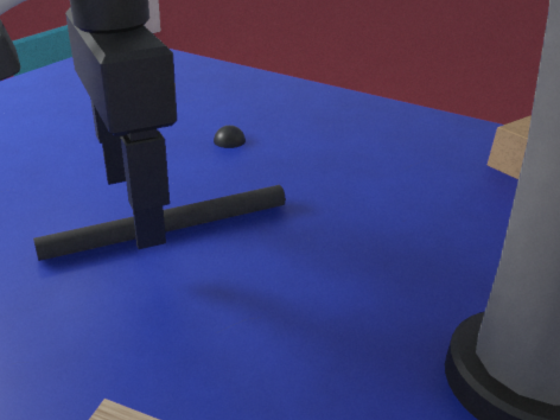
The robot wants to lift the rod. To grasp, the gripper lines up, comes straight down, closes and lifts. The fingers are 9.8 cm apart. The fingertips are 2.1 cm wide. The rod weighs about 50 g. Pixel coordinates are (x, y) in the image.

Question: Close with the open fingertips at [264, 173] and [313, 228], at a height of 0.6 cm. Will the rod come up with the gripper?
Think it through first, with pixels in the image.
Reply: Way in: clear.
The fingers overlap it by 1.3 cm from their tips.
Width at the pads: 1.7 cm
Once gripped, the pads press on it head-on.
Weight: about 50 g
Center of mass: [164, 220], 10.4 cm horizontally from the middle of where it's gripped
The pads can hold that.
Answer: Yes
